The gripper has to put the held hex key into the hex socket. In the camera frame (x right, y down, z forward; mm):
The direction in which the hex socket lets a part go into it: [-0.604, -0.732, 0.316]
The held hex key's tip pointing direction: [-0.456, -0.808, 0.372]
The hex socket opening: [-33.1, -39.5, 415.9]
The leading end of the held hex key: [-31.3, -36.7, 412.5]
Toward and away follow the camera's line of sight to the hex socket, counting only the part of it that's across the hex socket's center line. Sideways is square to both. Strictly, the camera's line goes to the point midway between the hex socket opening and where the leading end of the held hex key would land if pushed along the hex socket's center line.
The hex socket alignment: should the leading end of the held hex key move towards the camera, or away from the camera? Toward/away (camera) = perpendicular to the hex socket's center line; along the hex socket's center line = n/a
away
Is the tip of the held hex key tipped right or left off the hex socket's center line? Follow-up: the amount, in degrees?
9.4 degrees right
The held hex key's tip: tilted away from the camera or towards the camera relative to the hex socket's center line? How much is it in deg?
3.7 degrees away
